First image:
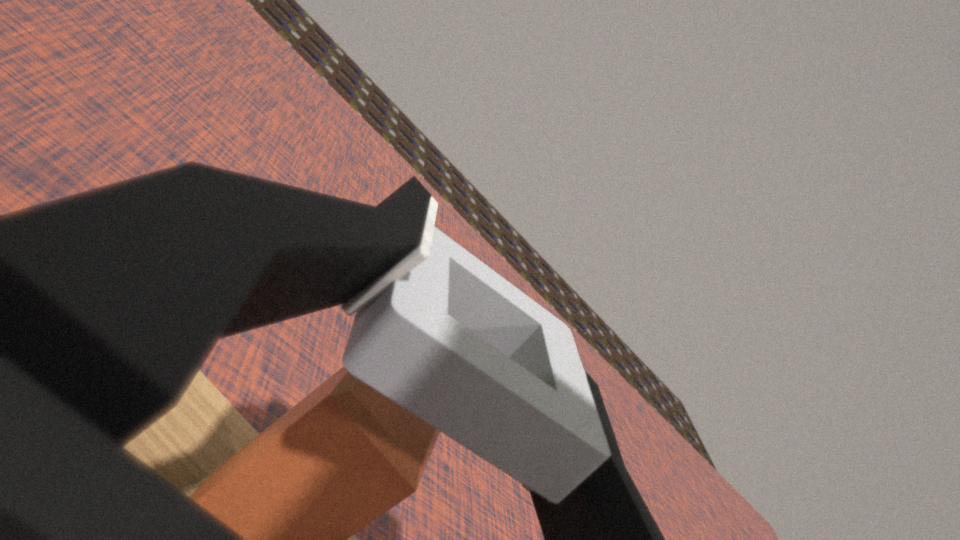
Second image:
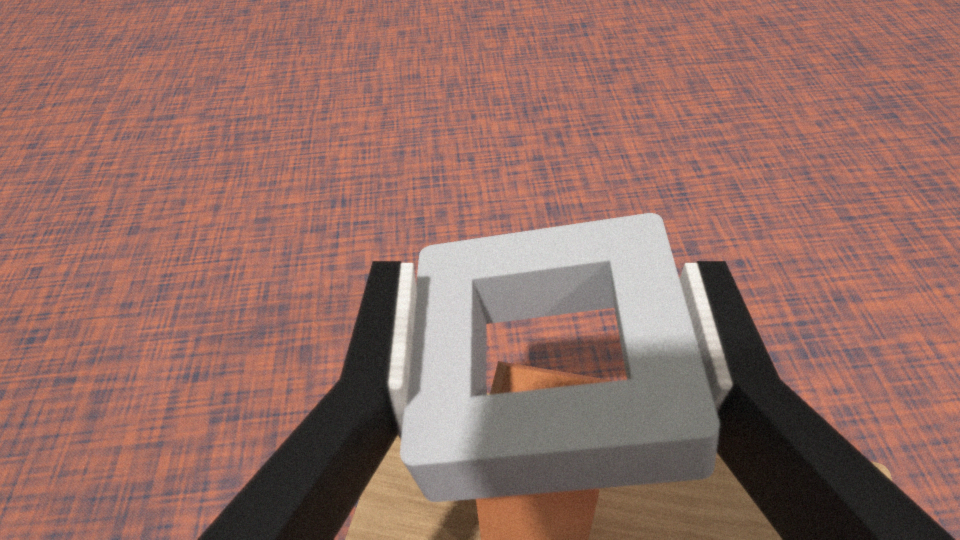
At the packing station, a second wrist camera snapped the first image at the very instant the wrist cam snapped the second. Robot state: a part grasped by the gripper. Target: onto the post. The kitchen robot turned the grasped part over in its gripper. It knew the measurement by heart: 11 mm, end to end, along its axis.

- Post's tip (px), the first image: (399, 406)
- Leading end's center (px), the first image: (456, 366)
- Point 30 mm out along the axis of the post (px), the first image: (541, 298)
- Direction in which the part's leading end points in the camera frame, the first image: [-0.64, 0.71, 0.29]
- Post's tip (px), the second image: (545, 415)
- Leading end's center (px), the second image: (554, 369)
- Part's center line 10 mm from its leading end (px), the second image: (545, 328)
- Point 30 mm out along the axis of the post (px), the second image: (552, 298)
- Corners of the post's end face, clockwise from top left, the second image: (506, 366), (600, 381), (588, 470), (486, 450)
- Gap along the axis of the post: 11.6 mm
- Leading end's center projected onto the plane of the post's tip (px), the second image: (551, 408)
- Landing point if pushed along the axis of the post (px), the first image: (404, 405)

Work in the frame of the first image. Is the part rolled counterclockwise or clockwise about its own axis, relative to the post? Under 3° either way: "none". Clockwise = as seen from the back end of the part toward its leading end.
Counterclockwise

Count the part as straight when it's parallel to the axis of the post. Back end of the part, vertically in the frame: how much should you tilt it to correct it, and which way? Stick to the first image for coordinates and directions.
9°, down

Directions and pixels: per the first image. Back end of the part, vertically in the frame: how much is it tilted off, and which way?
9°, up

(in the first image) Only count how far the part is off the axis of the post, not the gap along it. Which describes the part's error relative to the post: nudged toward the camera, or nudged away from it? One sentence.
It's nudged away from the camera.

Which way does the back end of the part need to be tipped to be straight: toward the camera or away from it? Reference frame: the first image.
The back end needs to be tipped away from the camera.

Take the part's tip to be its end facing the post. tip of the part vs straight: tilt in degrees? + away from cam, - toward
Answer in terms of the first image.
+2°

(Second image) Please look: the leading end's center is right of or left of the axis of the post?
Right

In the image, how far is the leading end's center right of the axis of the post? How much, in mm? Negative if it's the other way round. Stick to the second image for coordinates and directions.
0.9

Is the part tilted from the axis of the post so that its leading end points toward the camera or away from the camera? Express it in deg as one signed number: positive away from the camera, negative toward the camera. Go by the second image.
-1
